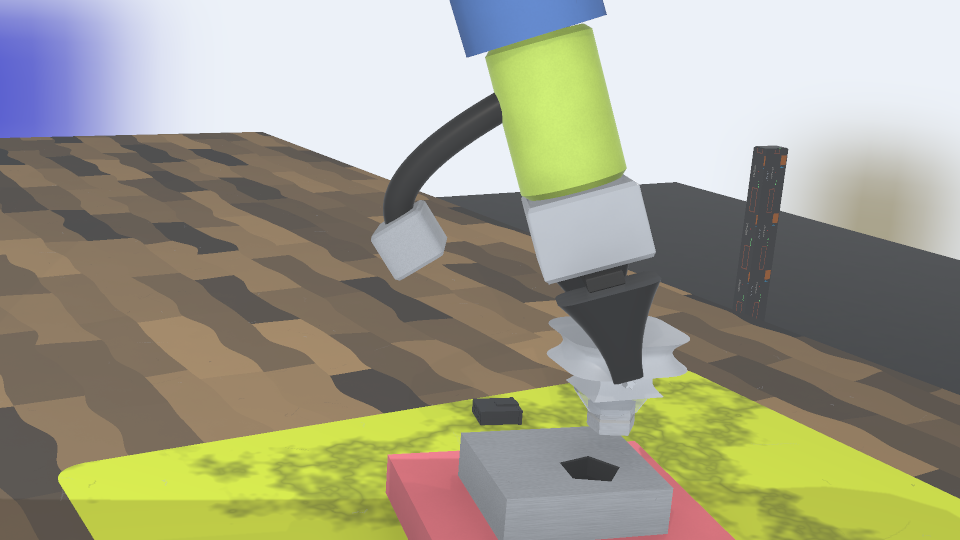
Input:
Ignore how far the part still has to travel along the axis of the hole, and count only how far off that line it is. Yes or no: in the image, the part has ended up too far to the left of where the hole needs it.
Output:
No

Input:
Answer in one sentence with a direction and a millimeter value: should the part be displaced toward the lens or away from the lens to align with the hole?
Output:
It should be displaced 18.7 mm toward the lens.

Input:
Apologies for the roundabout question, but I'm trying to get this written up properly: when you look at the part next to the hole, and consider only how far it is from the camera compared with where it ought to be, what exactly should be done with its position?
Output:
Move it closer to the camera
